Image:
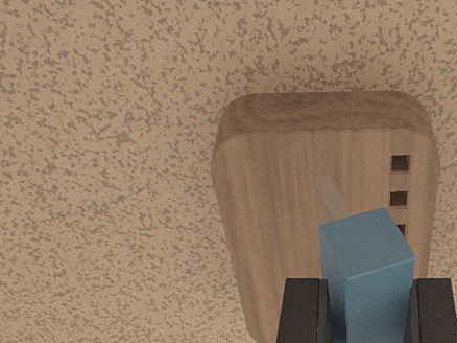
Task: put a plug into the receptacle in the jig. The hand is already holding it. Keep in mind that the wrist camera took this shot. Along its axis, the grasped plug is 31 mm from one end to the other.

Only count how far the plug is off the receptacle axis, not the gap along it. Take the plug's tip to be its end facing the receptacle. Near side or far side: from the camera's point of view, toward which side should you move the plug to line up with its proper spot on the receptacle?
Far side
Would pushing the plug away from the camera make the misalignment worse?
No
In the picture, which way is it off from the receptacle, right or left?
left
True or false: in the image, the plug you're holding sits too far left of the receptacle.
True
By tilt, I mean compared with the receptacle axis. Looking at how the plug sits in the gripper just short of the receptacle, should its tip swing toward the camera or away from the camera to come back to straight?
Its tip should swing 8° away from the camera.
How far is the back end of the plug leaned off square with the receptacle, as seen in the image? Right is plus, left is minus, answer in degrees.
19°
